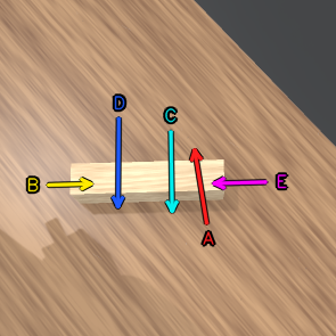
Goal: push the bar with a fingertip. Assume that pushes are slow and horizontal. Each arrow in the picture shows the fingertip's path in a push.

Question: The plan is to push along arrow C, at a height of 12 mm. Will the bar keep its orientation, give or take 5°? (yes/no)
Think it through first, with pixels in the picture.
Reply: The push goes from (170, 131) to (172, 210).
In the picture, it goes mostly down.
The center of mass is at (149, 182).
The push's line passes right of the center of mass.
Pushing down, right of the center of mass, turns it clockwise.
Answer: no
